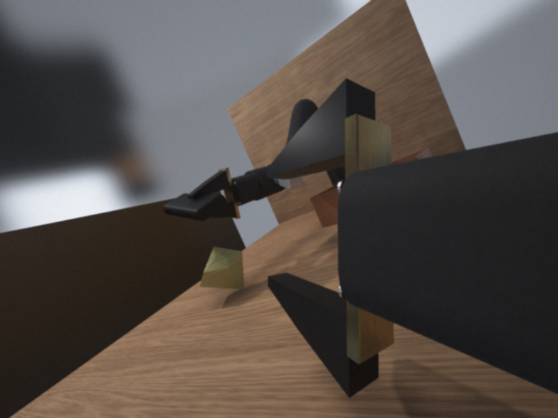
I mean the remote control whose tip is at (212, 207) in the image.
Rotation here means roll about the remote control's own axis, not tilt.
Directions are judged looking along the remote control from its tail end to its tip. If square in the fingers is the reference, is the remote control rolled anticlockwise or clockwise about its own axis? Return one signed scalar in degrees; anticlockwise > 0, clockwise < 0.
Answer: -16
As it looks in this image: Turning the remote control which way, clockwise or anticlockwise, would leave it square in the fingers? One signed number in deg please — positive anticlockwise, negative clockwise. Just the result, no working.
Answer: -16
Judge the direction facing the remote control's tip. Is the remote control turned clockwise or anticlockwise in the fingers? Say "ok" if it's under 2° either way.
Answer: anticlockwise
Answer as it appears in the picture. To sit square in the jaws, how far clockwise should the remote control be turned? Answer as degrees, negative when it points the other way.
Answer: 16
